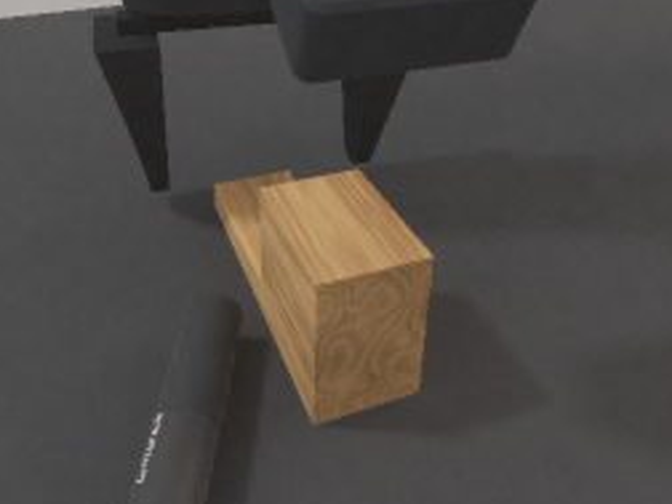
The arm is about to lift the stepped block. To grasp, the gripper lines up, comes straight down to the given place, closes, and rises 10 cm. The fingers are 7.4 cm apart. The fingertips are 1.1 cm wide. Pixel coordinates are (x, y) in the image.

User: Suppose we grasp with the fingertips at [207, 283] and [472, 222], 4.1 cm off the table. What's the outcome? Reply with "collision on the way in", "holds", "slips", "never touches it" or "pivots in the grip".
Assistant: holds
